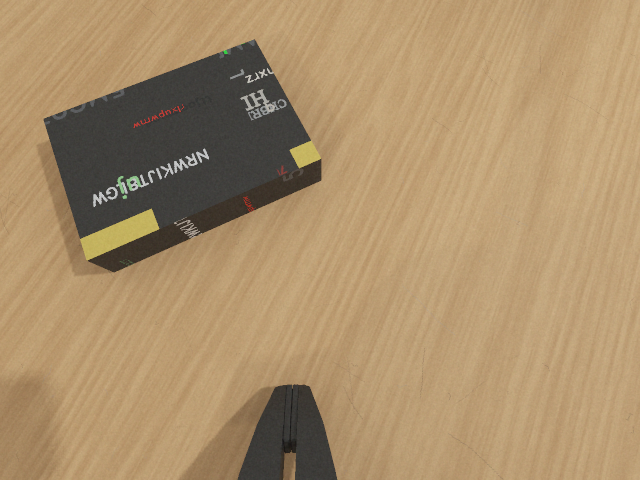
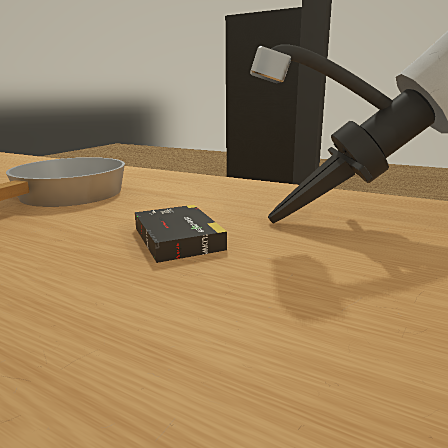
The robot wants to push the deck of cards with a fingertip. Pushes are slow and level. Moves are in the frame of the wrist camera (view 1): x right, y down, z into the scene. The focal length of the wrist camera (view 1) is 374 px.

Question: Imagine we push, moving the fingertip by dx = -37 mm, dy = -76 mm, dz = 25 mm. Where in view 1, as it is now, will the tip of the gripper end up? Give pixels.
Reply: (208, 186)

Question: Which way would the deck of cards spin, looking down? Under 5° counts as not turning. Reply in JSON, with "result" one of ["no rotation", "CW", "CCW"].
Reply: {"result": "no rotation"}
